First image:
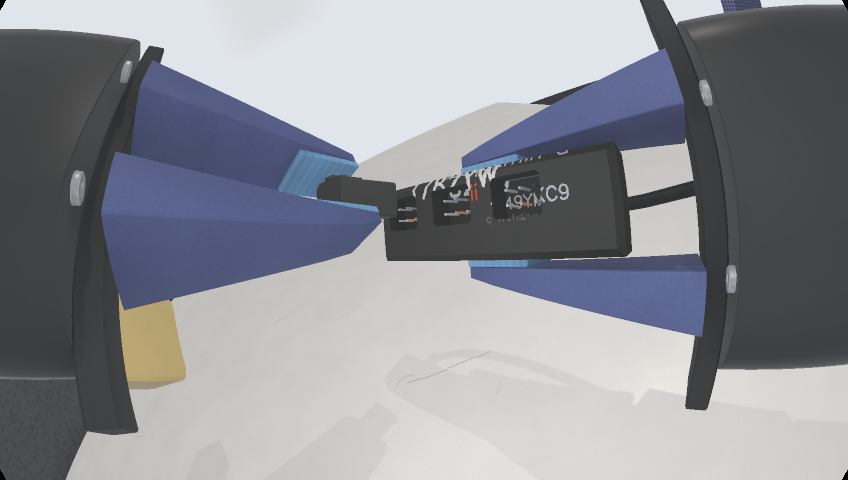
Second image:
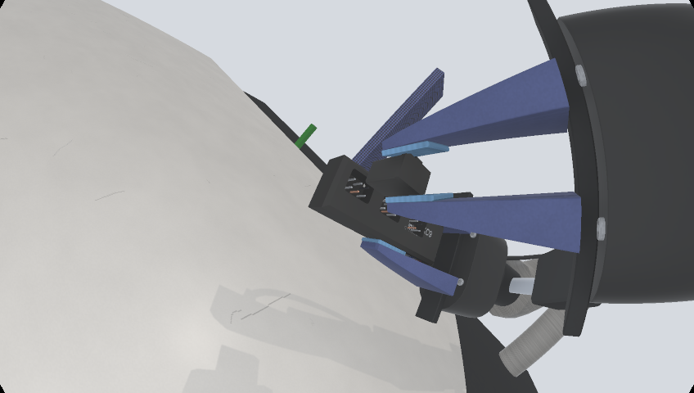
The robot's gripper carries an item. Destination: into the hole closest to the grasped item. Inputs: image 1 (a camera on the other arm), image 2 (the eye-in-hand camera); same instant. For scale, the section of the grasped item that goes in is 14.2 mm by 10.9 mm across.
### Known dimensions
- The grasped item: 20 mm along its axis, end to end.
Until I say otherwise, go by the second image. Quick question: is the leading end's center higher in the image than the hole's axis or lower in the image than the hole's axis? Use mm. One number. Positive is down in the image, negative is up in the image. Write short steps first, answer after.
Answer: Leading end at (380, 179), hole at (361, 186)
Gap along the axis ≈ 9.6 mm
Pushed straight in, it lands at (366, 181)
Its miss has a component of 4.2 px up in the image
Scale that way ≈ 2.17 px/mm
Offset = 4.2 / 2.17 = 1.9 mm
Answer: -1.9
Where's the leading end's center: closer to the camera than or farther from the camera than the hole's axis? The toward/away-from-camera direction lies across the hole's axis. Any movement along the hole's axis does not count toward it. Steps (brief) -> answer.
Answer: The second image: leading end at (380, 179), hole at (361, 186)
The first image: leading end at (383, 202), hole at (402, 214)
Let g be the gap along the axis, d the offset away from the second image's camera, and s the offset downward in the second image
s ≈ -1.9 mm
In the second image it looks 8.7 mm out along the axis: 0.6 g + 0.8 d + 0.01 s = 8.7
In the first image it looks 6.2 mm out along the axis: 0.75 g - 0.49 d - 0.44 s = 6.2
Solving: g = 9.6 mm, d = 3.7 mm
Answer: farther
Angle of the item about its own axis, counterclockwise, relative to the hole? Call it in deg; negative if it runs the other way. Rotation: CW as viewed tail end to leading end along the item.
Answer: -1
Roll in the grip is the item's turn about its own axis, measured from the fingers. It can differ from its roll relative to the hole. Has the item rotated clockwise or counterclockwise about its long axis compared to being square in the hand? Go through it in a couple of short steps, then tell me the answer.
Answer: Across its leading end, its midline runs from (376, 190) to (384, 169)
Square in the fingers, that would run from (381, 192) to (379, 167)
So it's rolled about 32° clockwise
Answer: clockwise
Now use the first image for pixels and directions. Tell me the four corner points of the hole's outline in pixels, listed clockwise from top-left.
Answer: (388, 201), (415, 195), (417, 228), (390, 231)
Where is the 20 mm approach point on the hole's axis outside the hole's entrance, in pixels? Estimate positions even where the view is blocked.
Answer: (353, 214)
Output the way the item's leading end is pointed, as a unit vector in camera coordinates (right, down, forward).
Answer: [0.71, -0.04, 0.70]
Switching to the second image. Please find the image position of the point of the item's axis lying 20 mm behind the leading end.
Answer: (415, 174)
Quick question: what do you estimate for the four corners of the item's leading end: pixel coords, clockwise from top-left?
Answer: (373, 160), (394, 177), (387, 198), (364, 182)
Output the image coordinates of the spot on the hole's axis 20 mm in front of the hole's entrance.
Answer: (391, 183)
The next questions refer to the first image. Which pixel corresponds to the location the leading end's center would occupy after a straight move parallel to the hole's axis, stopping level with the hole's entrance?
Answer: (405, 203)
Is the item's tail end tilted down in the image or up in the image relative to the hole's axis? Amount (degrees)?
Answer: up, 1 degree
